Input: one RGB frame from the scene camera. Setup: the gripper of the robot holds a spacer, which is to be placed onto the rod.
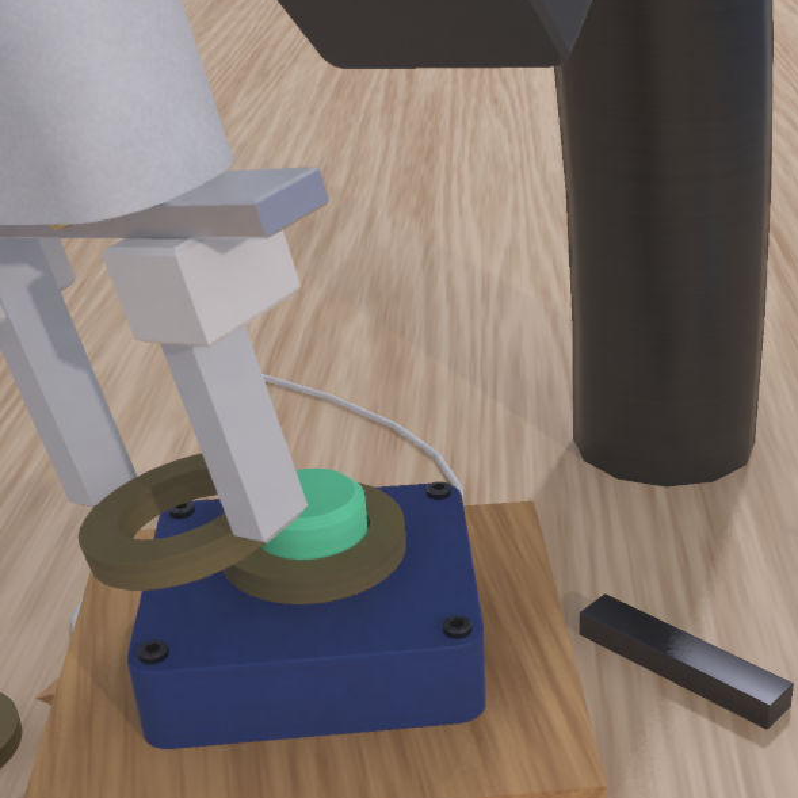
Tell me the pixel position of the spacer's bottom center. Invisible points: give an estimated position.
[192, 529]

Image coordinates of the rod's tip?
[307, 492]

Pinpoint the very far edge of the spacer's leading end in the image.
[192, 484]

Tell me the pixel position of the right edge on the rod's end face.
[354, 485]

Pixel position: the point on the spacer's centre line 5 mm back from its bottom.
[184, 508]

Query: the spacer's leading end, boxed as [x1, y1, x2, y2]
[90, 475, 293, 591]

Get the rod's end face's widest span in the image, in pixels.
95

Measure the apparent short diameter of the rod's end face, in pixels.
48

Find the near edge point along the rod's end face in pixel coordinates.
[312, 516]

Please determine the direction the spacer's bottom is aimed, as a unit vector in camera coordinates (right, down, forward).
[0.22, 0.85, 0.48]

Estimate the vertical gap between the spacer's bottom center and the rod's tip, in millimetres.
7.7

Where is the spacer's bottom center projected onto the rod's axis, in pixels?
[304, 461]

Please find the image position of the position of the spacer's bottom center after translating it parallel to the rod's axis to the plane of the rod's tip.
[198, 561]

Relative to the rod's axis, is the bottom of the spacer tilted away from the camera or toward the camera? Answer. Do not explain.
Toward

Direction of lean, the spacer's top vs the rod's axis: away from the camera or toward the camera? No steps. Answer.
Away

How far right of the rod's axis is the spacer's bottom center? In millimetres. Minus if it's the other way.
-24.4

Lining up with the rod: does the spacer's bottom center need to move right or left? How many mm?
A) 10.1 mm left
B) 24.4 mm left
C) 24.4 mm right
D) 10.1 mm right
C

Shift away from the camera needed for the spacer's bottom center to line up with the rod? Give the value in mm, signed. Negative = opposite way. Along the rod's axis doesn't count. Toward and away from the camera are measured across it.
21.2

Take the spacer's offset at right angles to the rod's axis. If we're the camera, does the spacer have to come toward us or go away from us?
away from us

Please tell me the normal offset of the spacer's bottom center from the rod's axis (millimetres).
32.3
